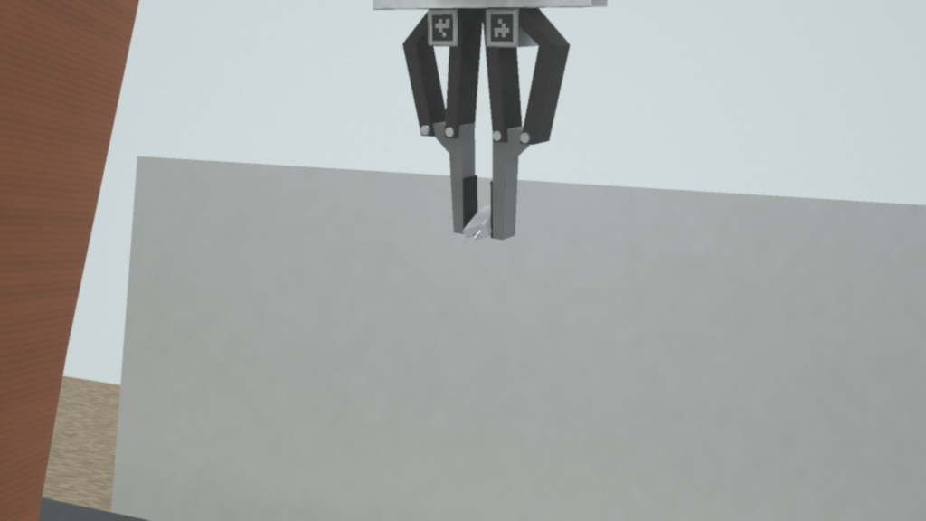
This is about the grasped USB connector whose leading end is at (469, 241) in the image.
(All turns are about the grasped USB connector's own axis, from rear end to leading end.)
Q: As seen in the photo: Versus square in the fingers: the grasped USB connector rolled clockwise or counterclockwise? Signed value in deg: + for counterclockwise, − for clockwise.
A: 19
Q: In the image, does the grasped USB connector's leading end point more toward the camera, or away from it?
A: Toward
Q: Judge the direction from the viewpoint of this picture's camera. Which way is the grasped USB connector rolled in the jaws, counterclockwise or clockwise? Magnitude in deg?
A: 19 degrees counterclockwise
